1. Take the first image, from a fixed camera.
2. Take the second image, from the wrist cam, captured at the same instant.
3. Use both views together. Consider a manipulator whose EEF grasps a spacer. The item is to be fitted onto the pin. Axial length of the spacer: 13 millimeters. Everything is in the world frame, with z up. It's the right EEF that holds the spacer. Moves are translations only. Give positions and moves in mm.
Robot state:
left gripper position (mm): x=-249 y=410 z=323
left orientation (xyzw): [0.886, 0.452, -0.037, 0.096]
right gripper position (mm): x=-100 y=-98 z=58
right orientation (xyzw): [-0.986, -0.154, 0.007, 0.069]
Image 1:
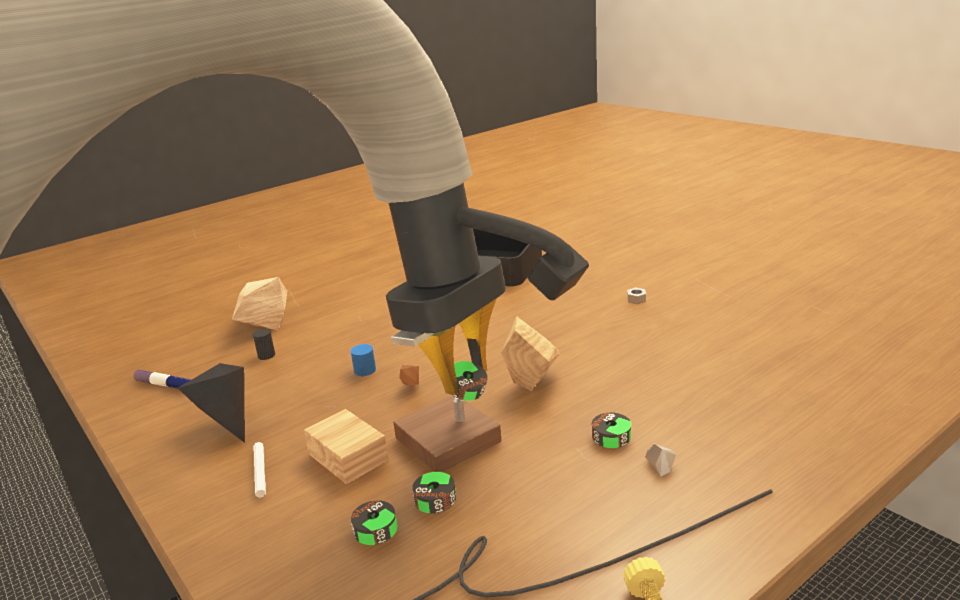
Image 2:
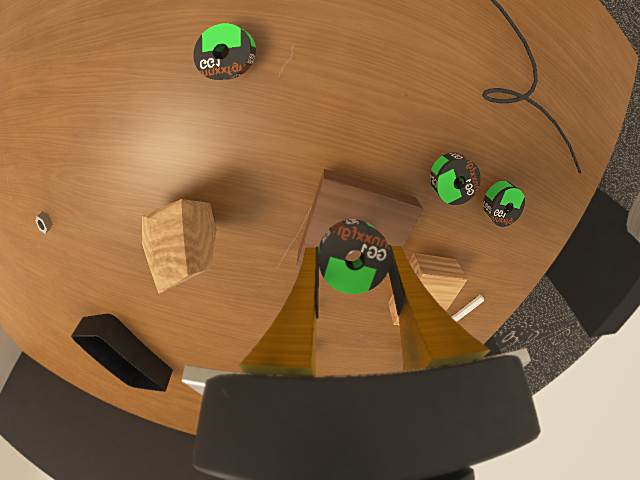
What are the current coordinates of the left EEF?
x=-249 y=410 z=323
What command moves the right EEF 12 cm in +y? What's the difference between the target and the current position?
x=0 y=120 z=0
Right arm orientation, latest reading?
[-0.986, -0.154, 0.007, 0.069]
